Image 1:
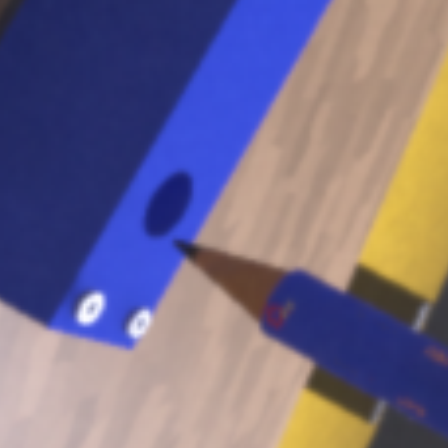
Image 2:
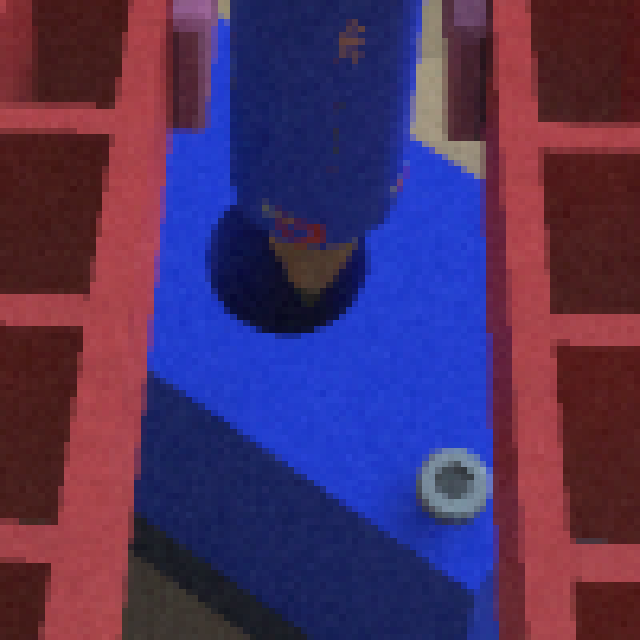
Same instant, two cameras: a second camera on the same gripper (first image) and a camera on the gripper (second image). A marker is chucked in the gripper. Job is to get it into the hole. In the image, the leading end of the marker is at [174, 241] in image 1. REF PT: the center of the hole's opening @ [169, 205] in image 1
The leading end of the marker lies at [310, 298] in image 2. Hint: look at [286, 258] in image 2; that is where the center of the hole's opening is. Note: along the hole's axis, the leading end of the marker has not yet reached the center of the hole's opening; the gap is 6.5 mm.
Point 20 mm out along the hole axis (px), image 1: [266, 256]
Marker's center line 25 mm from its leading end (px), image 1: [300, 311]
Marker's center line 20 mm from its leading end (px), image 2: [317, 176]
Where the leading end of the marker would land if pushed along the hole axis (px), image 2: [309, 334]
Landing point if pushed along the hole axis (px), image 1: [143, 224]

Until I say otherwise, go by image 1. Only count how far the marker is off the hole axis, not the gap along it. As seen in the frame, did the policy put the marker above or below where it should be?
Below

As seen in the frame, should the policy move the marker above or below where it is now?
Above

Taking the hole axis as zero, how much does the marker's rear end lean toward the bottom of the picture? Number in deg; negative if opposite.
0.5

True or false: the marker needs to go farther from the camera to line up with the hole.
True

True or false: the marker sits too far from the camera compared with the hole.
False

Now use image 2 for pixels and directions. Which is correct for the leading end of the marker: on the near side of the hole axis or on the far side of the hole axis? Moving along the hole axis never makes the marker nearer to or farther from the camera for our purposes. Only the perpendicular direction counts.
Near side
